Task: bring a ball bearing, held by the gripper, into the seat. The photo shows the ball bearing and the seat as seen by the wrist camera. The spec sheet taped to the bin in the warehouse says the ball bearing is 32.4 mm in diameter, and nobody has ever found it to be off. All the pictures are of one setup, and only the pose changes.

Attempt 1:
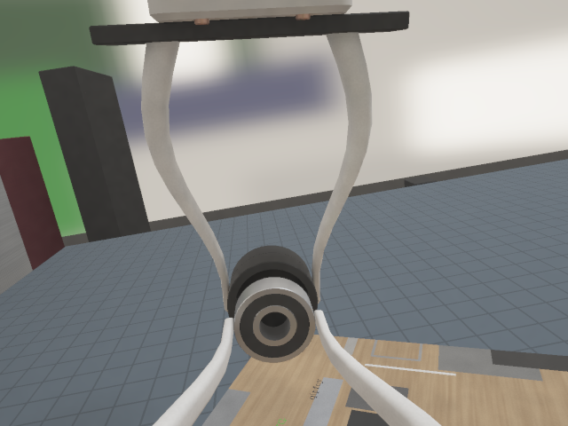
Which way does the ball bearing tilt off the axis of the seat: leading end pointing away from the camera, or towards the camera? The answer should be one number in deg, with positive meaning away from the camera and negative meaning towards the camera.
0.0
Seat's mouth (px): (272, 304)
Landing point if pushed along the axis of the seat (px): (272, 304)
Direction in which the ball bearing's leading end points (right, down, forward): [-0.07, -0.21, 0.98]

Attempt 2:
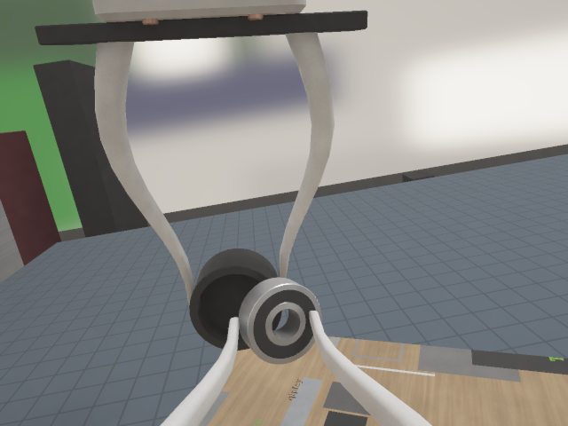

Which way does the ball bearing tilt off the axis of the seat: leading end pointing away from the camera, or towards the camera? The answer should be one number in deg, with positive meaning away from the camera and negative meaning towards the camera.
8.8
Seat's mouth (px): (236, 309)
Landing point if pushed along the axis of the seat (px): (274, 307)
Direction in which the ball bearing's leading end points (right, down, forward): [-0.41, -0.07, 0.91]

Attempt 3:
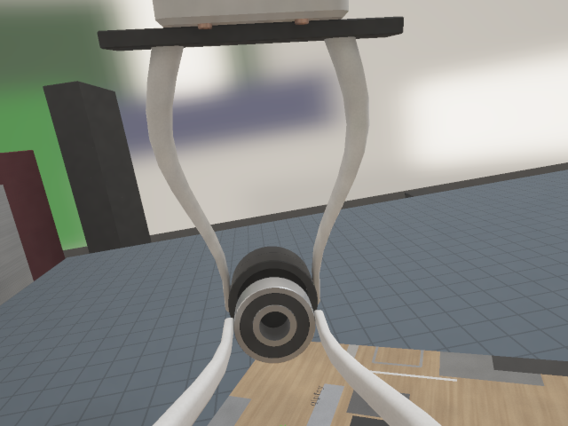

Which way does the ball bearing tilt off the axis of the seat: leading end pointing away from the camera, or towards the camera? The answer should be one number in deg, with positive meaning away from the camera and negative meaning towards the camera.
0.1
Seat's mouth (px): (273, 303)
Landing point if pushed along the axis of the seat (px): (272, 303)
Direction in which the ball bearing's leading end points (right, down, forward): [-0.06, -0.18, 0.98]

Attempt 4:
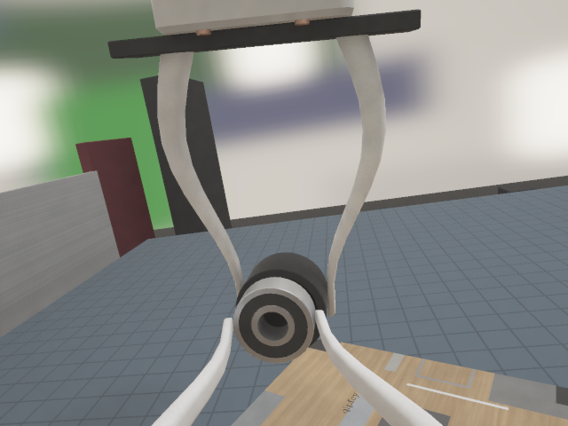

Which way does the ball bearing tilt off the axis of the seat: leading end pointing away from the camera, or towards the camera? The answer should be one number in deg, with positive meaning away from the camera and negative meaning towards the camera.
0.0
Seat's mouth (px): (280, 312)
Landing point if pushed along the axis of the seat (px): (279, 307)
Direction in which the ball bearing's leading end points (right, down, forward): [0.14, -0.21, 0.97]

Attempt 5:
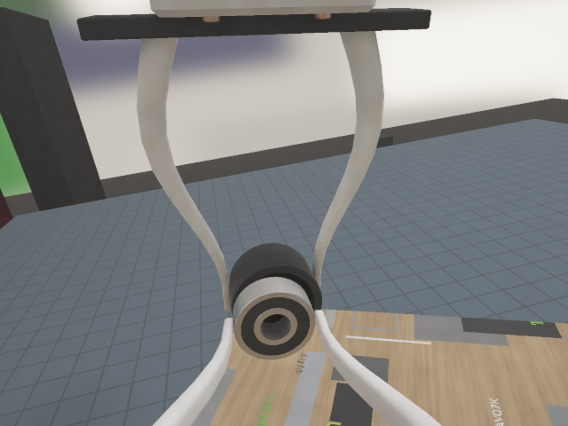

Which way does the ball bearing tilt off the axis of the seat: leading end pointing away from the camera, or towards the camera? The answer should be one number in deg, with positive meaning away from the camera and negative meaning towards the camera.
-2.0
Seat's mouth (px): (277, 306)
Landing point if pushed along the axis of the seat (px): (269, 303)
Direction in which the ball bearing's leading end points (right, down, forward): [-0.17, -0.35, 0.92]

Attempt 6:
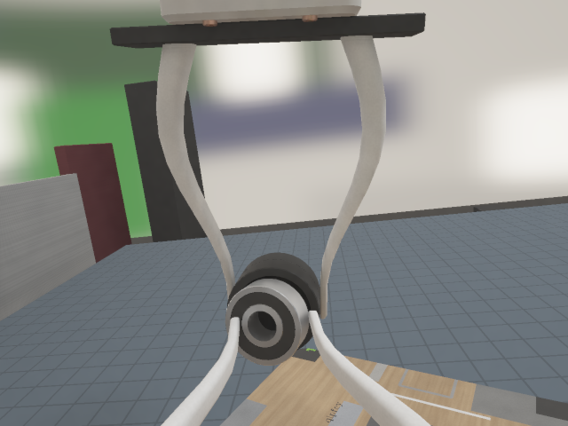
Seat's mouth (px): (272, 312)
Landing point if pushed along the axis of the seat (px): (273, 312)
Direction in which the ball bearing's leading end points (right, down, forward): [0.33, -0.10, 0.94]

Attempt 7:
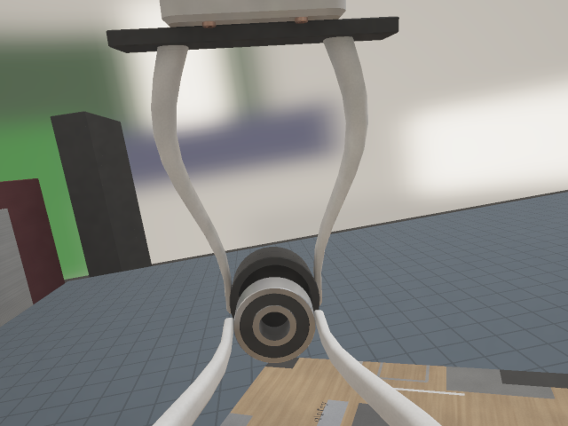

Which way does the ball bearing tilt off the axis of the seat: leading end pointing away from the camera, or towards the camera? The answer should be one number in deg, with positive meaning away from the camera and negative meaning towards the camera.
-5.5
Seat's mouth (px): (274, 301)
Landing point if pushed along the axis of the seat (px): (273, 306)
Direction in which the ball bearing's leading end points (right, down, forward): [-0.03, -0.20, 0.98]

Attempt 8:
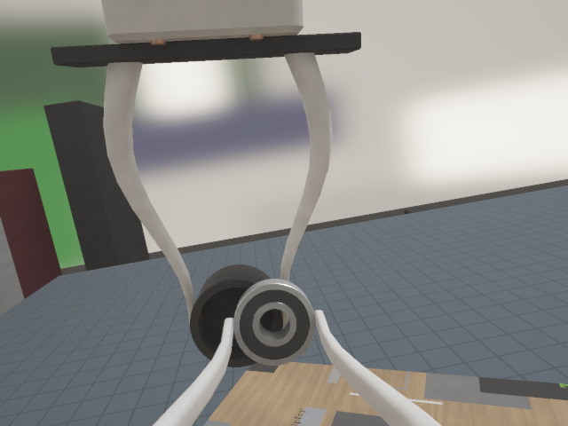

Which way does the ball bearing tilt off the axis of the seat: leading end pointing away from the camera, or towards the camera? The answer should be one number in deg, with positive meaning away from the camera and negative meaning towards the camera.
7.8
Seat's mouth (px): (236, 324)
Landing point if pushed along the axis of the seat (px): (273, 312)
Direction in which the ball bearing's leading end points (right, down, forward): [-0.05, 0.00, 1.00]
